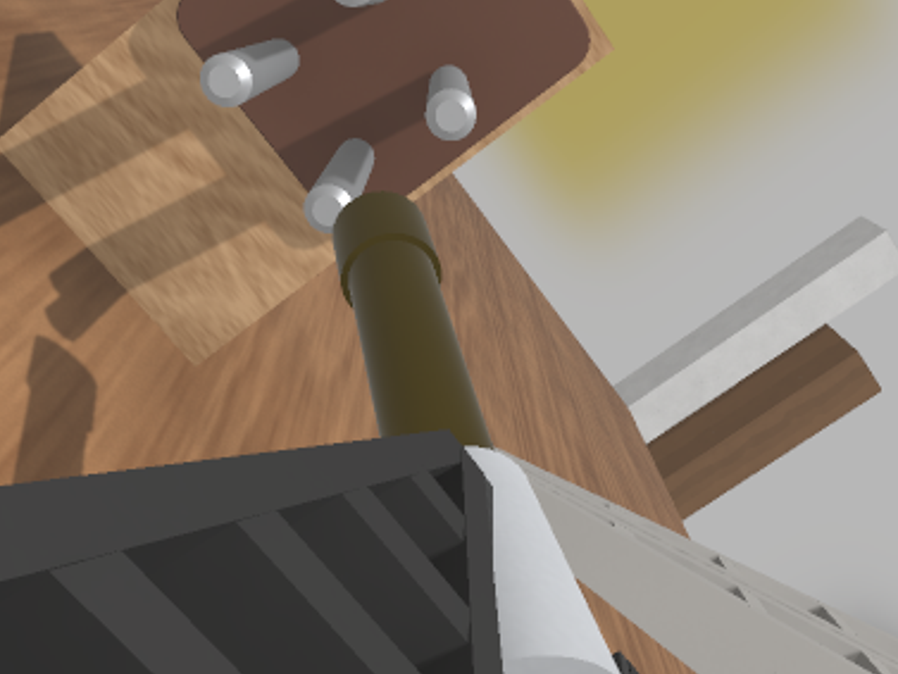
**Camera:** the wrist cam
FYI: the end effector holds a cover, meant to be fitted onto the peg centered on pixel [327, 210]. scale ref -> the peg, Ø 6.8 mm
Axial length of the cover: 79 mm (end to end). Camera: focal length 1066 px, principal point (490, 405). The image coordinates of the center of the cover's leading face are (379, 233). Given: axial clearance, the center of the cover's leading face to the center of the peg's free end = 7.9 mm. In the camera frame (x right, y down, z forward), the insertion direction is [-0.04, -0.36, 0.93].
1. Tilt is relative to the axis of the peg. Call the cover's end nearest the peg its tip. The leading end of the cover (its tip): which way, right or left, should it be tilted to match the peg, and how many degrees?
Right, 10°
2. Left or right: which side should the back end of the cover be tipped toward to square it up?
Left
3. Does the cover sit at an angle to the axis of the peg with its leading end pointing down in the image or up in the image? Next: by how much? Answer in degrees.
Up, 16°
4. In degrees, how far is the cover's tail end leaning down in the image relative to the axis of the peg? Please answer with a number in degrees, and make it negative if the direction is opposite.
16
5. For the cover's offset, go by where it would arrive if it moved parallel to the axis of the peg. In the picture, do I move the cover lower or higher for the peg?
Move it higher in the picture.
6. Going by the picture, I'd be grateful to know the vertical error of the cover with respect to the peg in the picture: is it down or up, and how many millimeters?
Down, 2 mm
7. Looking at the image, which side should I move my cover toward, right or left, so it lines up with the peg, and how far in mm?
Left, 7 mm
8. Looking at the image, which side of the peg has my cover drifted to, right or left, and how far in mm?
Right, 7 mm
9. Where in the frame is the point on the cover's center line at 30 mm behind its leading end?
(413, 361)
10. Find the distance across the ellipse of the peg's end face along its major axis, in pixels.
31 px
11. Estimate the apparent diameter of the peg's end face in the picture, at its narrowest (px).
29 px
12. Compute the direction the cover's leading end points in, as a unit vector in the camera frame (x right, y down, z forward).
[-0.21, -0.59, 0.78]
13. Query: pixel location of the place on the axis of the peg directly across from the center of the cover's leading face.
(321, 222)
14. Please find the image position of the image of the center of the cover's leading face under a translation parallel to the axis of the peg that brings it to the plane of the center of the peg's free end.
(382, 221)
